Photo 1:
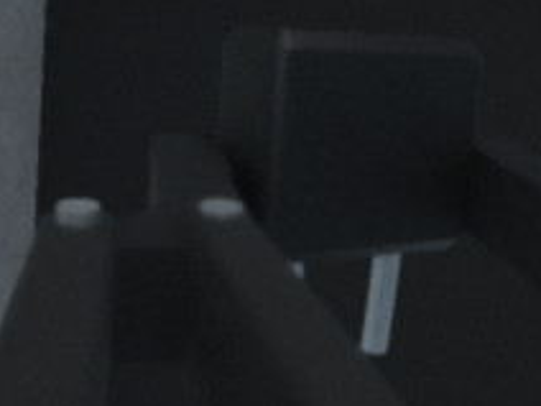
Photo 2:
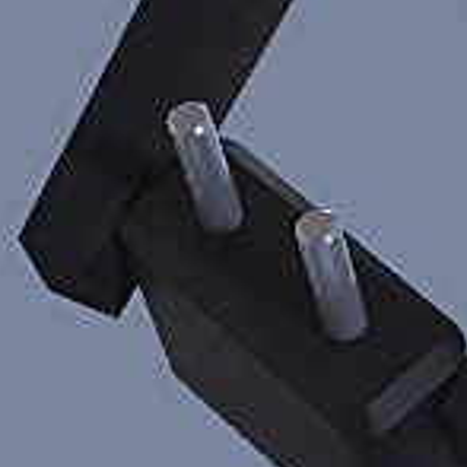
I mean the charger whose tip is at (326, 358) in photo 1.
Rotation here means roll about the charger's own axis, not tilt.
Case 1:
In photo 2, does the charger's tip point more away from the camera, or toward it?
toward

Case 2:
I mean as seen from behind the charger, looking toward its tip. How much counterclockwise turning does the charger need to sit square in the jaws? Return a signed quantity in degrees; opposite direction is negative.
-18

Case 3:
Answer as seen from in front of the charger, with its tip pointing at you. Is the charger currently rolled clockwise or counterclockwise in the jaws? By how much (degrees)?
clockwise, 18 degrees
